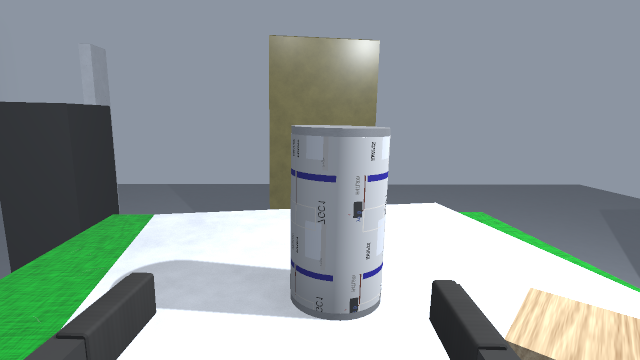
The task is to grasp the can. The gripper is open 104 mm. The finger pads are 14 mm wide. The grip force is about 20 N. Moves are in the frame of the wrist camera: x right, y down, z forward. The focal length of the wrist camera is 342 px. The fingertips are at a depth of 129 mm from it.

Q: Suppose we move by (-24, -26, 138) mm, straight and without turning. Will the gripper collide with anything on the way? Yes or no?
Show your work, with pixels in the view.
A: Path of the gripper's tip: (292, 296) to (275, 203)
Height above the table: 61 mm to 61 mm
After 85 mm, a finger hits the can at (364, 239).
Answer: Yes

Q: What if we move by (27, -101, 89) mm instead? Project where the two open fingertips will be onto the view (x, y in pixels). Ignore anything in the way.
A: (264, 89) and (427, 93)

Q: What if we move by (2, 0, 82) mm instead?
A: (222, 249) and (390, 253)

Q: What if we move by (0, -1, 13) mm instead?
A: (170, 282) and (420, 288)
